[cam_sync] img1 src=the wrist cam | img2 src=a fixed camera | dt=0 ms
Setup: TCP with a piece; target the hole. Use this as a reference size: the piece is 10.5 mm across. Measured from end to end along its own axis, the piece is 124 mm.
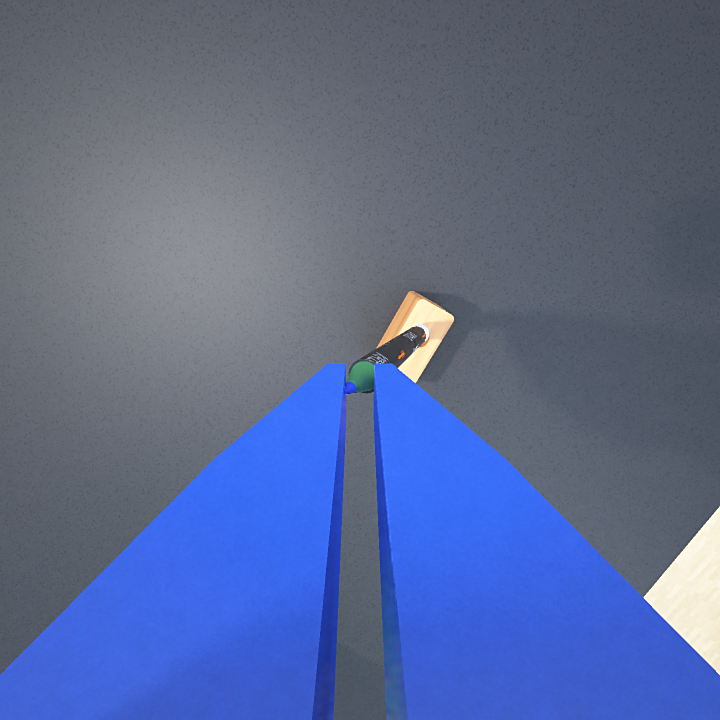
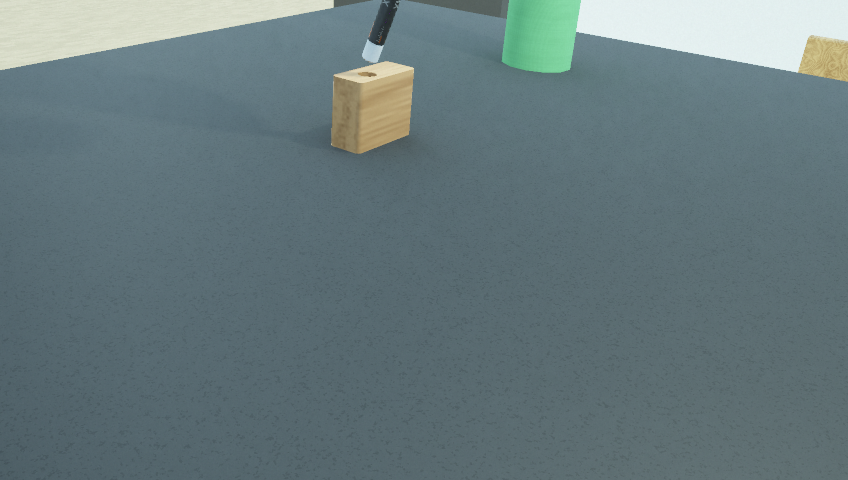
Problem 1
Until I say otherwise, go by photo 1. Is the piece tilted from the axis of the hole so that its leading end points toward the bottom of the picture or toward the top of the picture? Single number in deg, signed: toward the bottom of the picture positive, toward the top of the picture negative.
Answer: +5
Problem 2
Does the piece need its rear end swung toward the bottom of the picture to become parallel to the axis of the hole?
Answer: yes
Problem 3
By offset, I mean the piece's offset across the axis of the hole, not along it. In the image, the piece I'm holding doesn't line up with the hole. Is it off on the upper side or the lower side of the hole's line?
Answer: upper
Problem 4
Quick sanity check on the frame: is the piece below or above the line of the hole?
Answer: Above
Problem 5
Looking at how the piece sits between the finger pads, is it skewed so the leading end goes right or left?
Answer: right
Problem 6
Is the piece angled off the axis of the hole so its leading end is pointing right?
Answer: yes
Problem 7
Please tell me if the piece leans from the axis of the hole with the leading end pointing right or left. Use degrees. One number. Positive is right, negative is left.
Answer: +17
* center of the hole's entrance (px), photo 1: (419, 337)
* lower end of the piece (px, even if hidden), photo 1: (419, 333)
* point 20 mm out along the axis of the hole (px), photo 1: (424, 346)
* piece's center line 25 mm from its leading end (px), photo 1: (412, 339)
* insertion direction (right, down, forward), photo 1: [0.00, -0.28, 0.96]
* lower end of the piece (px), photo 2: (369, 59)
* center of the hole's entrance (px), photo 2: (367, 74)
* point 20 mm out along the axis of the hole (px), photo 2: (368, 42)
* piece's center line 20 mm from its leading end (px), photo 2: (380, 30)
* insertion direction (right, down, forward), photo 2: [-0.08, 0.90, 0.44]
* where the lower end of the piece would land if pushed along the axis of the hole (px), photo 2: (368, 76)
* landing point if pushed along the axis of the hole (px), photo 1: (417, 329)
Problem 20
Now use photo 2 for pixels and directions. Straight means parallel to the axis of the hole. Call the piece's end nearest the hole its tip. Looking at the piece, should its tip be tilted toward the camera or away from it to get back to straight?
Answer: toward
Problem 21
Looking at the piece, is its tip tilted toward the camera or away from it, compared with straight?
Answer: away
